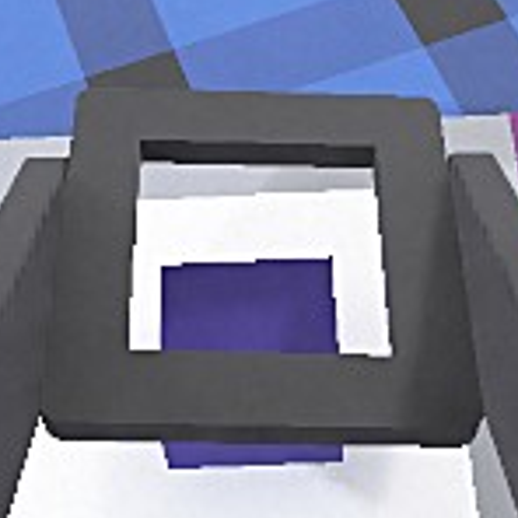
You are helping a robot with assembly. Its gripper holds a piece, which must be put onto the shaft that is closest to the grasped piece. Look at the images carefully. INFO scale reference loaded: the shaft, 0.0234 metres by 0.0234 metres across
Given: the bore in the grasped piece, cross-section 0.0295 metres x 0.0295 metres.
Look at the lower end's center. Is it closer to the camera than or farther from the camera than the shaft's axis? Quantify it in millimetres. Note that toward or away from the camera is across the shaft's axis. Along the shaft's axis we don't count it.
1.9 mm farther

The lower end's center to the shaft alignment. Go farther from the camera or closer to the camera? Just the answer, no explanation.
closer

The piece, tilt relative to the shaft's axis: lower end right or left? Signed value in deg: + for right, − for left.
-6

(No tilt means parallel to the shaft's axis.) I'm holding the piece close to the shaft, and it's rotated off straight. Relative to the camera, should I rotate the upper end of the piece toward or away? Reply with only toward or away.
toward

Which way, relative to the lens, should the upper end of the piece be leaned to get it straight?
Toward the lens
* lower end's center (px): (258, 262)
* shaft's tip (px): (248, 340)
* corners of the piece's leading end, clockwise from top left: (79, 110), (432, 119), (479, 449), (40, 441)
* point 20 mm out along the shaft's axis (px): (240, 269)
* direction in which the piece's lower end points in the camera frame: [-0.04, 0.67, 0.75]
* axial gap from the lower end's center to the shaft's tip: 17.7 mm
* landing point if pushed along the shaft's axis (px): (264, 325)
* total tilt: 8 degrees
